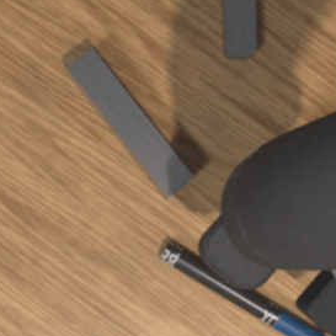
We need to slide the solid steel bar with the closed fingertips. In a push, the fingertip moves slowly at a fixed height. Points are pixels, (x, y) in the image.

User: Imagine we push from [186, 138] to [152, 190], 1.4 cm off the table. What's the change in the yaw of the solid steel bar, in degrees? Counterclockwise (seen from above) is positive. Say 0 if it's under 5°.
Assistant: -28
